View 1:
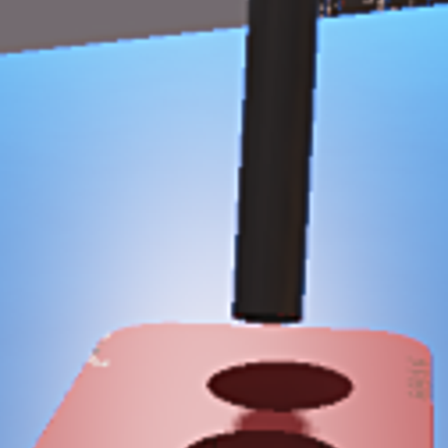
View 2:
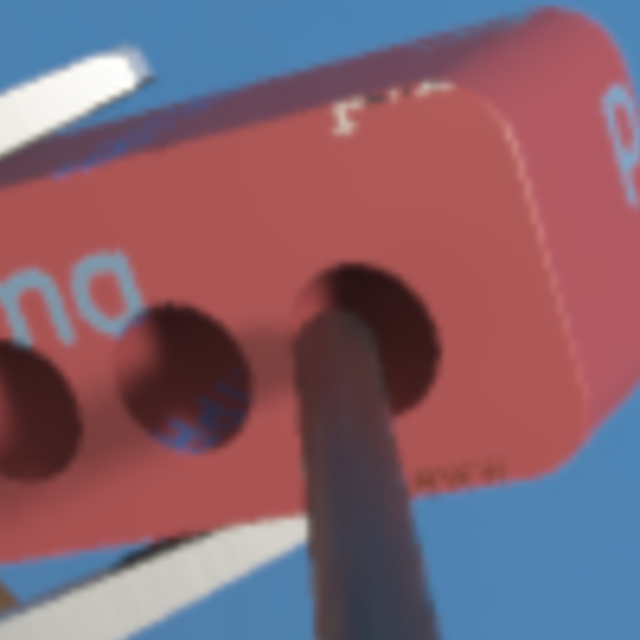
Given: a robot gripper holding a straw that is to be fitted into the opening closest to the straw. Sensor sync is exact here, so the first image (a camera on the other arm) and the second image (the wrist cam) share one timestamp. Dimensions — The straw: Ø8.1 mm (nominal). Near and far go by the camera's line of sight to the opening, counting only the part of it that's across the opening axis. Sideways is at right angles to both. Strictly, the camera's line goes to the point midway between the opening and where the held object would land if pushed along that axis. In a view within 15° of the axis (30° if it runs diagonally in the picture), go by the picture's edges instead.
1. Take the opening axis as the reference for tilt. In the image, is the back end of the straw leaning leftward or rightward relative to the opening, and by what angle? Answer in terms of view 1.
Rightward, 2°
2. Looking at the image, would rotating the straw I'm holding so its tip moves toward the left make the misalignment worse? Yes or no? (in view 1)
Yes
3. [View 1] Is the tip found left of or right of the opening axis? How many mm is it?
Left, 1.6 mm
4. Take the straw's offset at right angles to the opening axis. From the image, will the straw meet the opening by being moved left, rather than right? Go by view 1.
No
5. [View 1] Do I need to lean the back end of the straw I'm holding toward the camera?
Yes.
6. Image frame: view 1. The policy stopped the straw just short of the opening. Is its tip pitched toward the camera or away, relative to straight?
Its tip is pitched toward the camera.
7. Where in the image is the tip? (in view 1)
(267, 318)
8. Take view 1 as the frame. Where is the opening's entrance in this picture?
(279, 385)
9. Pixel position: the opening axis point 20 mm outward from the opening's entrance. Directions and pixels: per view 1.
(284, 209)
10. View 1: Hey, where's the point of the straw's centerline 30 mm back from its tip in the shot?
(281, 53)
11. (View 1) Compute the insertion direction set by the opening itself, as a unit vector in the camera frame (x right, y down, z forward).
[0.01, 0.90, 0.44]
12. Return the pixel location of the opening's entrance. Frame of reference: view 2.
(364, 342)
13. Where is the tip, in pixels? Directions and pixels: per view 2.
(333, 350)
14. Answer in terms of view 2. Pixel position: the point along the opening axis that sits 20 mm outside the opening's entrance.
(279, 410)
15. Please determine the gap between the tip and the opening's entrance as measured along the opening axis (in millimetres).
7.6 mm
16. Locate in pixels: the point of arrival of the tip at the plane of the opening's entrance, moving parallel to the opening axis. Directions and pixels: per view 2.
(364, 326)
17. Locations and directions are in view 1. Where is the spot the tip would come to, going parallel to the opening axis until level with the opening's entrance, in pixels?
(266, 382)
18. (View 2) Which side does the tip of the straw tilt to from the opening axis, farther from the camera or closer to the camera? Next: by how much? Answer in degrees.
Farther, 26°
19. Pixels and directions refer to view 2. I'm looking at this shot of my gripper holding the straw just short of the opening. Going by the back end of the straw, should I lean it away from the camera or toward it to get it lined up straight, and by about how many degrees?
Away from the camera, 26°
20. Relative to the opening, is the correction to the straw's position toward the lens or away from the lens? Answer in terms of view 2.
Away from the lens
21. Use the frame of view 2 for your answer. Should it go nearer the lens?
No
